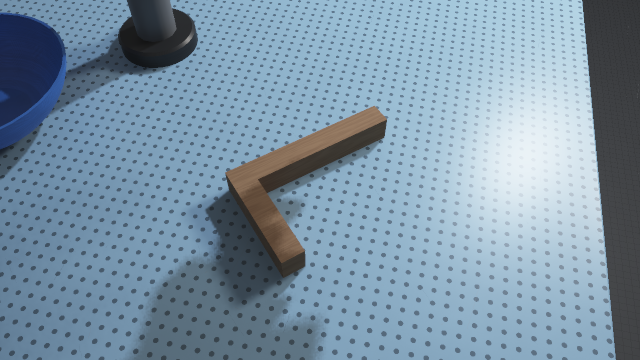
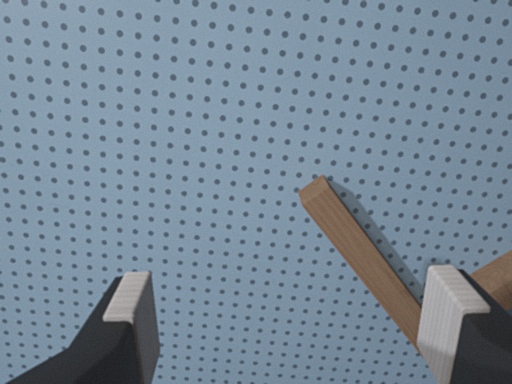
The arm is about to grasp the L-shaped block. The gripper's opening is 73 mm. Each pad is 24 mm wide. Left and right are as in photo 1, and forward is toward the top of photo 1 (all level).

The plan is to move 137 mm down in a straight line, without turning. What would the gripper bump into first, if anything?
Nothing
